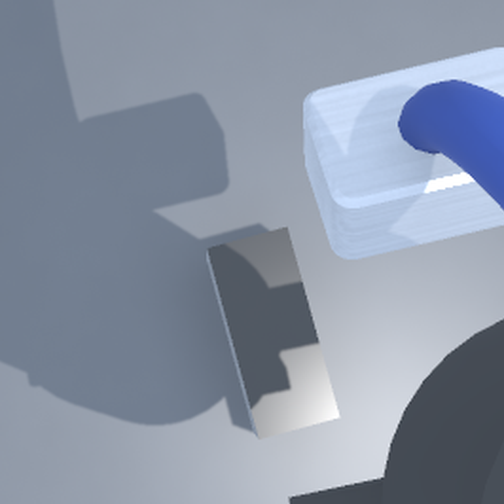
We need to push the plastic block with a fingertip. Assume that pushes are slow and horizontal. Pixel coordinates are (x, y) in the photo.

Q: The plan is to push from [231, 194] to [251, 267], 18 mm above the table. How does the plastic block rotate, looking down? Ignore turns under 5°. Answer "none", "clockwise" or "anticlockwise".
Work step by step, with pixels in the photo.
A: In the photo, it goes mostly down.
The center of mass is at [269, 333].
The push's line passes through the center of mass.
Pushing down, through the center of mass, slides it with almost no turn.
Answer: none
